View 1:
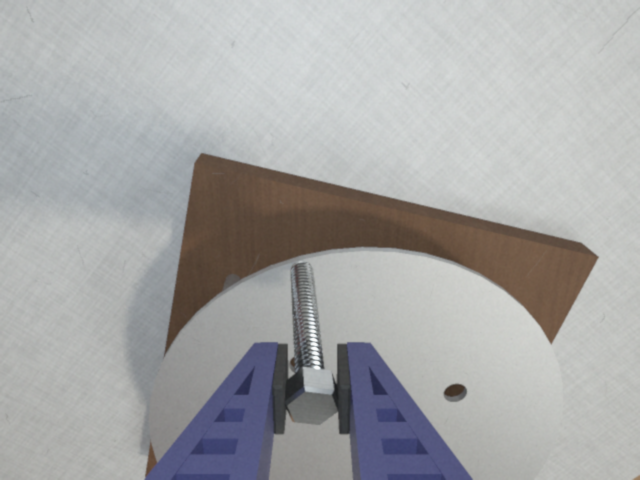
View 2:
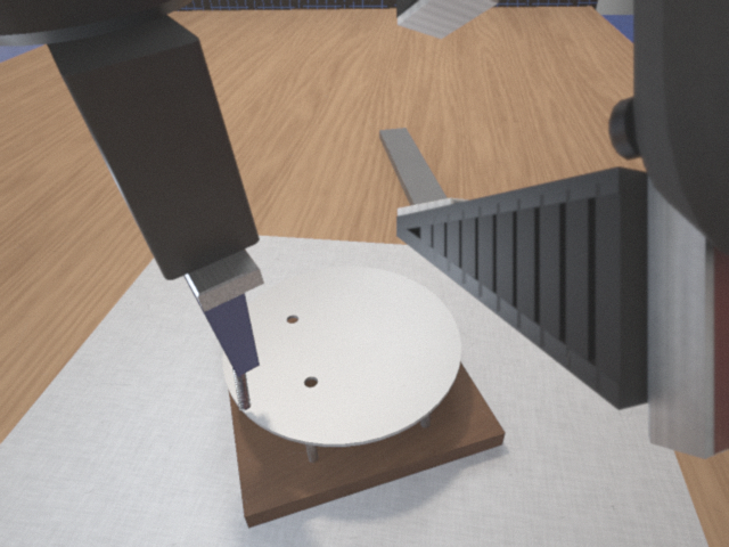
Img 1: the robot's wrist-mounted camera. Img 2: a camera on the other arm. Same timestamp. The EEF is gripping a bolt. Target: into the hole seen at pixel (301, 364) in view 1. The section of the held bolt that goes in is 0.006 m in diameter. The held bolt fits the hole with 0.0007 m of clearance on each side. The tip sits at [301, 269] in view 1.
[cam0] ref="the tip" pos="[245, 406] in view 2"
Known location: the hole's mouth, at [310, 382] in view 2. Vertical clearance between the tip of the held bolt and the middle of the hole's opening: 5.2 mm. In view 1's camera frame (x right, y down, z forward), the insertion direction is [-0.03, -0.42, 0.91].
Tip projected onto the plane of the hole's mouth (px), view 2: [247, 412]
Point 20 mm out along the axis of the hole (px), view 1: [301, 414]
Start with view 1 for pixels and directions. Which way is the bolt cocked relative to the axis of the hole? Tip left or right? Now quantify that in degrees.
3° left
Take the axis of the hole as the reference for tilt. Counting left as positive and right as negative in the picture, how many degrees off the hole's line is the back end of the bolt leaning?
-3°
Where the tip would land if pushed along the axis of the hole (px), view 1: [301, 260]
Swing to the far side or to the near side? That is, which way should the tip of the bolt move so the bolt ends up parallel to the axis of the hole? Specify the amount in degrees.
6° to the far side
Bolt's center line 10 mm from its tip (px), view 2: [242, 391]
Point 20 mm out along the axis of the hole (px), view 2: [306, 355]
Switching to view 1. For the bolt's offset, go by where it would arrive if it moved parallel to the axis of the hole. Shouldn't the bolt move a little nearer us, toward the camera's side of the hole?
No
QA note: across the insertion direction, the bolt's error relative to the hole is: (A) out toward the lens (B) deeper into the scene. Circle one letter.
A
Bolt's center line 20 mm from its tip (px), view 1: [305, 320]
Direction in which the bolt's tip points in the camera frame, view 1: [-0.08, -0.51, 0.86]
